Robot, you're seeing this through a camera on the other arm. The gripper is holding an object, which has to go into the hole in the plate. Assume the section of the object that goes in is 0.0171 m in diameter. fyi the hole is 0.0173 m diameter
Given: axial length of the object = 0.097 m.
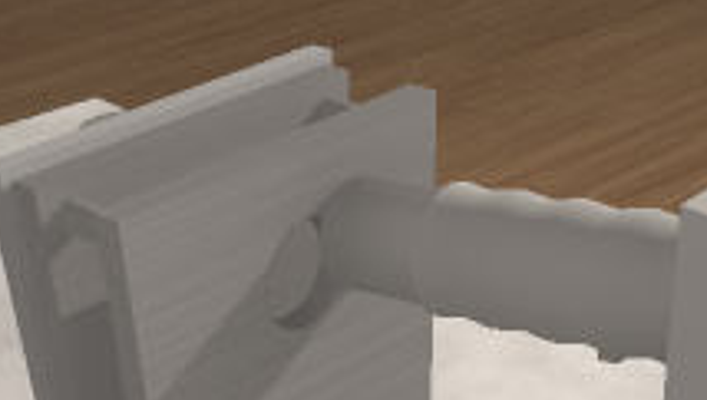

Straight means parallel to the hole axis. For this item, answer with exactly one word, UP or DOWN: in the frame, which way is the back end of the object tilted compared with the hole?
UP

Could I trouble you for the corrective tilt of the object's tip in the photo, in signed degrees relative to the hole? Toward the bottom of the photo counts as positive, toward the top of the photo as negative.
-6.1°

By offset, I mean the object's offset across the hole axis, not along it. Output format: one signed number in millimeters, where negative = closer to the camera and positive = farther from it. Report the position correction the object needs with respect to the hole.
-6.2

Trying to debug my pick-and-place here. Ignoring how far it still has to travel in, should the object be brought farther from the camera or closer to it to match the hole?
Closer

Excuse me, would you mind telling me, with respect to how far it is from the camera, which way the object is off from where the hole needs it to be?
Too far from the camera

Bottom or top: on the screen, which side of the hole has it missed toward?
top

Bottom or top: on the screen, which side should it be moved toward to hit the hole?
bottom
